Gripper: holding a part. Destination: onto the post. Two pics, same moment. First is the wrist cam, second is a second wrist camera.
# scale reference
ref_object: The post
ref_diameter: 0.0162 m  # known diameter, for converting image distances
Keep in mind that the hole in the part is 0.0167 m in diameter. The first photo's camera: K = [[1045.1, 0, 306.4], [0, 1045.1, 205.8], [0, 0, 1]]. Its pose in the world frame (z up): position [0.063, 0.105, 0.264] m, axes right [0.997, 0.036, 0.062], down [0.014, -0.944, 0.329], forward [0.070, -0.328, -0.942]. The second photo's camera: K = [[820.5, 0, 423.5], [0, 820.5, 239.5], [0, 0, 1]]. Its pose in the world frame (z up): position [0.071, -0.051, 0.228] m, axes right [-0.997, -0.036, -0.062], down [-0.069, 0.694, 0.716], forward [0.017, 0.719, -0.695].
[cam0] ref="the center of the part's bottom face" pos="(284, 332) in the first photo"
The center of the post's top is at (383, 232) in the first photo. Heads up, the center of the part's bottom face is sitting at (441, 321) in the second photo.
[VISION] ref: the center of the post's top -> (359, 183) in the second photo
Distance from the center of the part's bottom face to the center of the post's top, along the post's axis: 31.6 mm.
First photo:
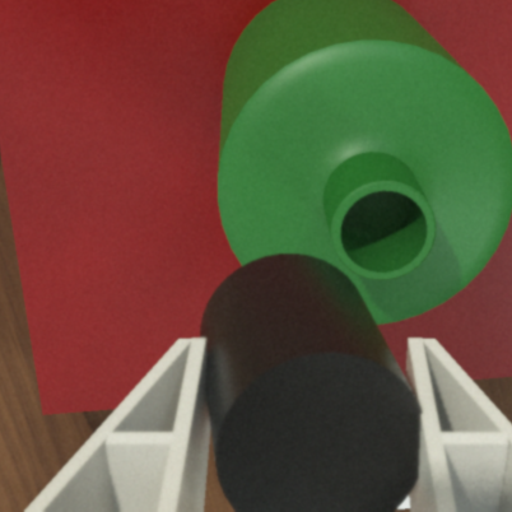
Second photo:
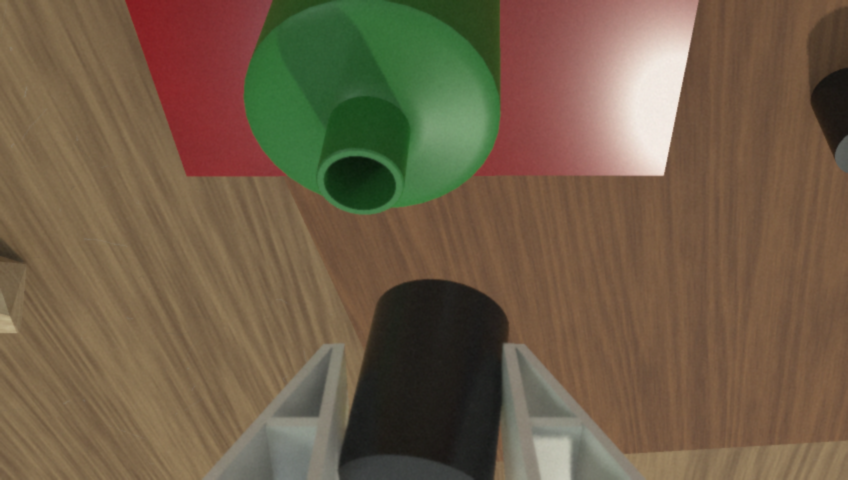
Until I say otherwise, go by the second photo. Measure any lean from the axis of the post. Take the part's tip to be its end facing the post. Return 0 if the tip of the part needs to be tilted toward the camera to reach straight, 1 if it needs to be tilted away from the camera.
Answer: 1
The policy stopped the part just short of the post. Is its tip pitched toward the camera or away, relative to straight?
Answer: Its tip is pitched toward the camera.
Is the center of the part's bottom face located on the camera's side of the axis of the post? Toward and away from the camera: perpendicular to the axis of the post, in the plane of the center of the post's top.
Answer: Yes
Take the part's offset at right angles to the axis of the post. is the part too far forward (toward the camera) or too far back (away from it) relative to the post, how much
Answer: too far forward, 3 mm
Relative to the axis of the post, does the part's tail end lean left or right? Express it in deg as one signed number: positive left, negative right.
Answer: 4.9
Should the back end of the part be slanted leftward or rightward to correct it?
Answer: It should be slanted rightward.
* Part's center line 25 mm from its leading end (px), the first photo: (317, 433)
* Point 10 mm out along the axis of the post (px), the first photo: (393, 256)
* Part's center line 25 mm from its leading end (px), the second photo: (416, 470)
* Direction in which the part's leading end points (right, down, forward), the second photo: [0.15, -0.73, 0.66]
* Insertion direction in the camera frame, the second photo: [0.06, -0.72, 0.70]
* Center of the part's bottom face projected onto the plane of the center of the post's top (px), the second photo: (449, 184)
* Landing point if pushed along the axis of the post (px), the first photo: (276, 239)
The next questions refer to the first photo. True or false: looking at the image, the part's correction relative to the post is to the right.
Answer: True
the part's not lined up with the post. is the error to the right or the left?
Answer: to the left
